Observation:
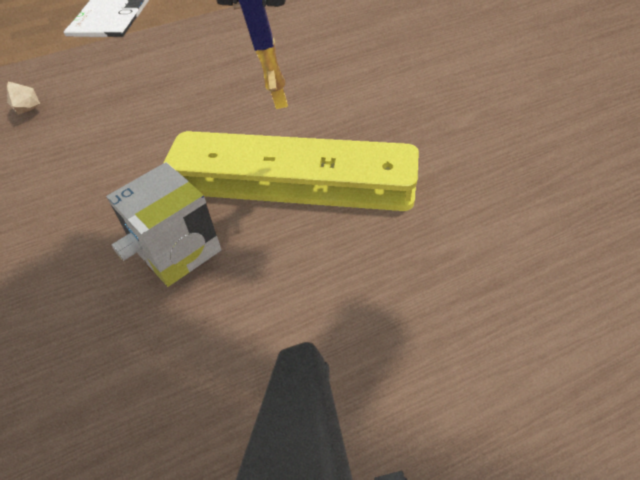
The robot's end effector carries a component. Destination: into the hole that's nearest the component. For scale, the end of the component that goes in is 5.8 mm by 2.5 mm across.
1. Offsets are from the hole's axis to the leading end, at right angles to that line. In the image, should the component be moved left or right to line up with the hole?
Left
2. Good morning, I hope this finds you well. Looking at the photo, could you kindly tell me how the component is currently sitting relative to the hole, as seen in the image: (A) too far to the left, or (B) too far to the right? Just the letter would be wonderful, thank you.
B
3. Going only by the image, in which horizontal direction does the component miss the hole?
Rightward
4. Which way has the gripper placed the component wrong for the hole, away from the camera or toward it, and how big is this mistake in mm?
Toward the camera, 2 mm.
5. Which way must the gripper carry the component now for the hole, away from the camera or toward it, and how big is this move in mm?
Away from the camera, 2 mm.
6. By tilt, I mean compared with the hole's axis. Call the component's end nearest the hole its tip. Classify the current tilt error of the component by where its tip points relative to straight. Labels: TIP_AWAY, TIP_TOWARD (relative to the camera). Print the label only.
TIP_AWAY
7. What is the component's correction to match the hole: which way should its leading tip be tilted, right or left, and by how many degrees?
Left, 6 degrees
